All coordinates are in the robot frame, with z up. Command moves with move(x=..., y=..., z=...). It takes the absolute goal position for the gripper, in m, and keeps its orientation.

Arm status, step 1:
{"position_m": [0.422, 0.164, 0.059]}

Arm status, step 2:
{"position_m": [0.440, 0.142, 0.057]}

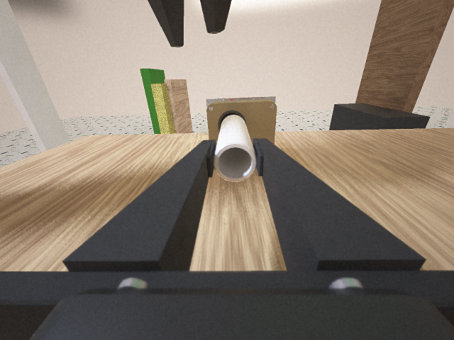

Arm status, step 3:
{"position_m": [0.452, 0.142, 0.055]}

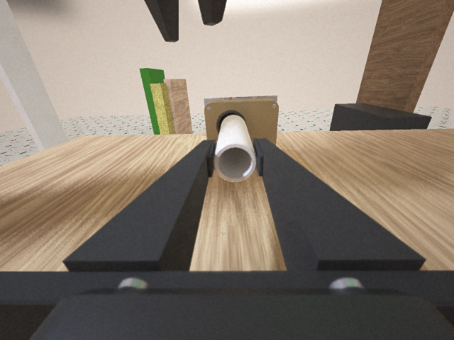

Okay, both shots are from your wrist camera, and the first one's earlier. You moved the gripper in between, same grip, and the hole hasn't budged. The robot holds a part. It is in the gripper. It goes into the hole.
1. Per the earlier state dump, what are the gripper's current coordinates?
[0.452, 0.142, 0.055]
